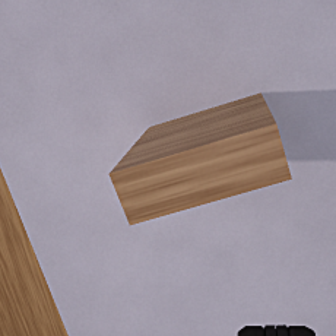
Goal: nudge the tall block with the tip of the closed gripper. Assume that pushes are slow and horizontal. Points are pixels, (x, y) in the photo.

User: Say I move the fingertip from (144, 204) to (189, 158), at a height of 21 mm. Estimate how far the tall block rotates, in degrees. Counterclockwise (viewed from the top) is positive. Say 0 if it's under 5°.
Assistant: -14
